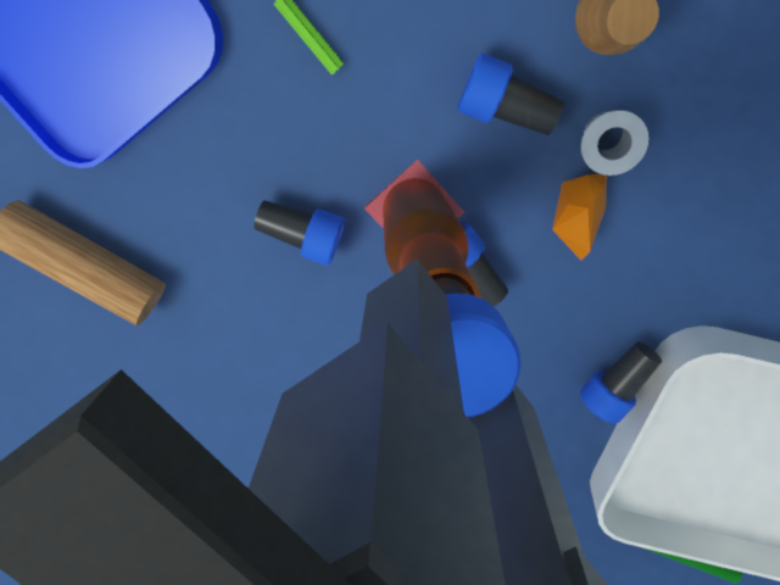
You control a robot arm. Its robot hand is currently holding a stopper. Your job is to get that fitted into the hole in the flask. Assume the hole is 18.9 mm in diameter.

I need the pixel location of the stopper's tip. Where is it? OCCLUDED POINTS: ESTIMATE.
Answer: (443, 303)

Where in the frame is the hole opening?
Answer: (443, 303)

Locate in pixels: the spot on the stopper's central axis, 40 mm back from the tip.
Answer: (462, 365)

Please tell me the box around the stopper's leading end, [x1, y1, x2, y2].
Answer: [416, 278, 470, 328]

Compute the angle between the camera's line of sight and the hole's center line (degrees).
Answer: 22 deg

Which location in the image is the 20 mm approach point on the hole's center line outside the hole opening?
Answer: (451, 331)

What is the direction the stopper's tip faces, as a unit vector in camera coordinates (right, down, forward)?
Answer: [-0.02, -0.33, 0.94]

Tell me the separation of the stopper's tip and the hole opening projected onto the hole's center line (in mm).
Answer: 0 mm

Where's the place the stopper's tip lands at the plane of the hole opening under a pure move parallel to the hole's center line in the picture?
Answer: (443, 303)

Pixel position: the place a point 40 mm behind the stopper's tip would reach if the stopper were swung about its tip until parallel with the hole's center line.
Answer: (463, 366)

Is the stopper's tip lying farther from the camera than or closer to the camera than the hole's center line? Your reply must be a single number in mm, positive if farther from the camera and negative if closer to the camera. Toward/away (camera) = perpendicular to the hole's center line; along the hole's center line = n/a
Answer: 0

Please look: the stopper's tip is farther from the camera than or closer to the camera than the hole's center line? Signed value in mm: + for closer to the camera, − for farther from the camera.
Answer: 0

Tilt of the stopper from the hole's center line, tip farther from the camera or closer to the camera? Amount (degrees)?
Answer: 0 deg
